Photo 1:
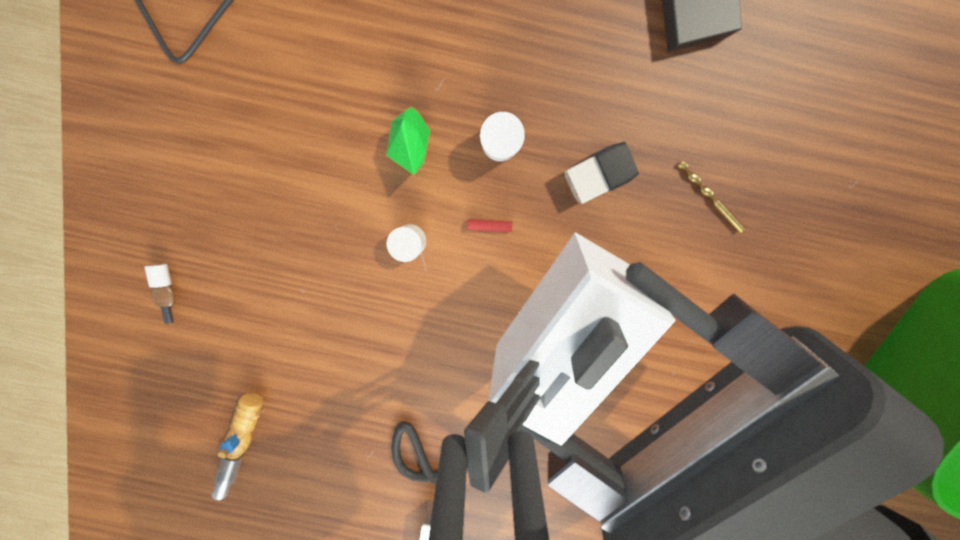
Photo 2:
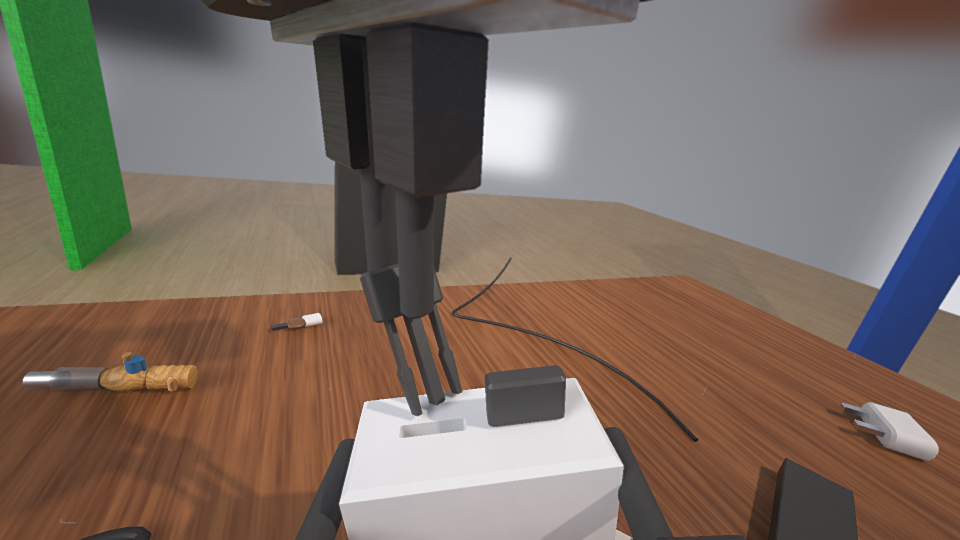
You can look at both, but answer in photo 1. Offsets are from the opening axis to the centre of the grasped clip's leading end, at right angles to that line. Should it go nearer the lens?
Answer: No
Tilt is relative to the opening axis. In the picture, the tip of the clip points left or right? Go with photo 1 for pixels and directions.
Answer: right
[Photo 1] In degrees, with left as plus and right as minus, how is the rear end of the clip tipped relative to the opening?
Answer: +23.4°
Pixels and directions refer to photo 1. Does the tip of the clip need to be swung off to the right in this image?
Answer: No.
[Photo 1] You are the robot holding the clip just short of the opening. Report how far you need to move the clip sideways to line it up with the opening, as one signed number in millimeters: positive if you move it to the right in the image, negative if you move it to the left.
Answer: +7 mm
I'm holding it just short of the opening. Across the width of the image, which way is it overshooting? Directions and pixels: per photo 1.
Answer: To the left.
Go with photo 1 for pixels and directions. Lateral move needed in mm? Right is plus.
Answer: 7 mm
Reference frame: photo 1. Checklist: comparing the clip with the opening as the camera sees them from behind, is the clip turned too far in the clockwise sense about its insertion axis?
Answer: No
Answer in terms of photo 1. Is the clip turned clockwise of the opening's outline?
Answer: No.
